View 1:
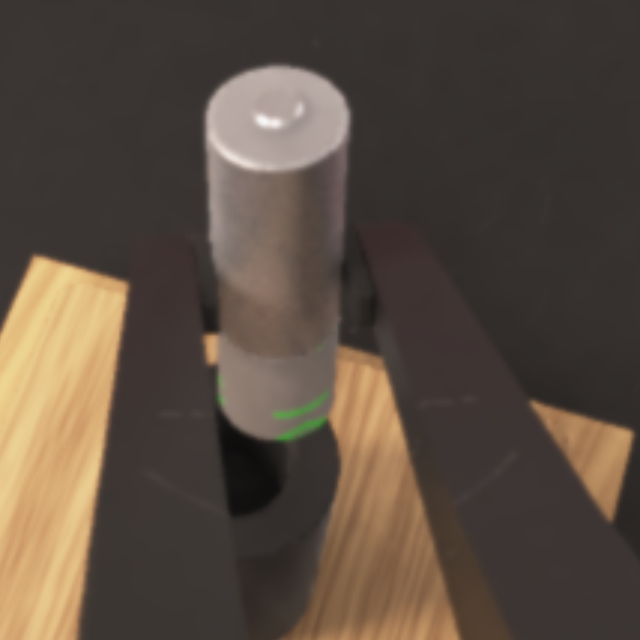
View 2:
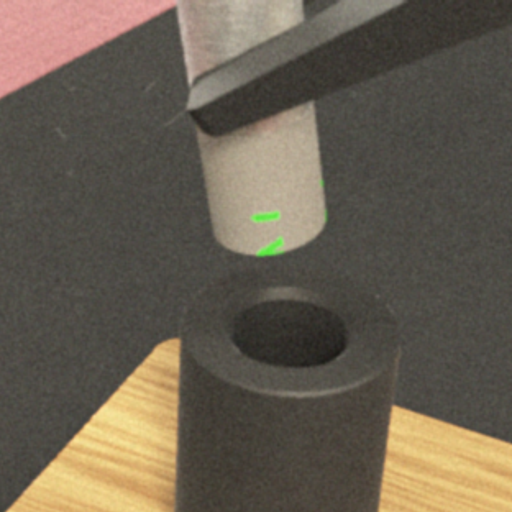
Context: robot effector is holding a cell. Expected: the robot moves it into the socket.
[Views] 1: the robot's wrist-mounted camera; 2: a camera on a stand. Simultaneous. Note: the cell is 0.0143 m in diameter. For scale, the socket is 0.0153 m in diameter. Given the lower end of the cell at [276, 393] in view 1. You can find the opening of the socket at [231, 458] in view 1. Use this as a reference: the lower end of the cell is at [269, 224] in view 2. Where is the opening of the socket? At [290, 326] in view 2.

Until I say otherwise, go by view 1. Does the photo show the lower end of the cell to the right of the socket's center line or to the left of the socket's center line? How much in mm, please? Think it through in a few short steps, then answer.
Lower end at [276, 393], socket at [231, 458]
Gap along the axis ≈ 11.5 mm
Pushed straight in, it lands at [272, 430]
Its miss has a component of 38.2 px to the right
Scale that way ≈ 7.74 px/mm
Offset = 38.2 / 7.74 = 4.9 mm
Final answer: 4.9 mm right

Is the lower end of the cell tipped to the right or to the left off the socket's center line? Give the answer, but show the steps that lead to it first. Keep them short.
Lower end at [276, 393]
50 mm back along its center line: [276, 114]
If it were straight, that would be at [303, 180]
The difference has a component of 32.6 px to the left
At about 10.18 px/mm, that's 32.6 / 10.18 = 3.2 mm
Its top leans asin(3.2 / 50) = 4° that way, so its lower end points to the right
Final answer: Right

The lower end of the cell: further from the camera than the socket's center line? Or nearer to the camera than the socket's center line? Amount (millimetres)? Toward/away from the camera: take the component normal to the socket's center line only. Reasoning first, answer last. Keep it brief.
View 1: lower end at [276, 393], socket at [231, 458]
View 2: lower end at [269, 224], socket at [290, 326]
Let g be the gap along the axis, d the offset away from view 1's camera, and s the offset to the right in view 1
s ≈ 4.9 mm
In view 1 it looks 8.5 mm out along the axis: 0.38 g + 0.92 d - 0.03 s = 8.5
In view 2 it looks 12.7 mm out along the axis: 0.81 g + 0.1 d + 0.58 s = 12.7
Solving: g = 11.6 mm, d = 4.6 mm
Final answer: 4.6 mm further

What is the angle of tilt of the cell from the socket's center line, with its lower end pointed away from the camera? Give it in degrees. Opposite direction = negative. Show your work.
If it were straight, the cell would be seen about 25° from end-on
It's seen about 34° from end-on
Its top leans 34 - 25 = 9° further from the camera, so its lower end points nearer to the camera
Final answer: -9
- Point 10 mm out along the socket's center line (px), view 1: [233, 427]
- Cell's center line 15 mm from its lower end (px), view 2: [255, 122]
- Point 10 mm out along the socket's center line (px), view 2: [295, 261]
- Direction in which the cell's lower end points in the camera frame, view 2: [0.19, 0.77, 0.61]
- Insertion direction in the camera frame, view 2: [0.02, 0.79, 0.62]
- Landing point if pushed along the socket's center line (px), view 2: [264, 299]

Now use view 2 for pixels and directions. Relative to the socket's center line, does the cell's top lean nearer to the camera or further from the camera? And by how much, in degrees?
2° nearer

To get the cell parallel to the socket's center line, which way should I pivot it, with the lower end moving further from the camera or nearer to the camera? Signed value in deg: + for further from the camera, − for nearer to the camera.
-2
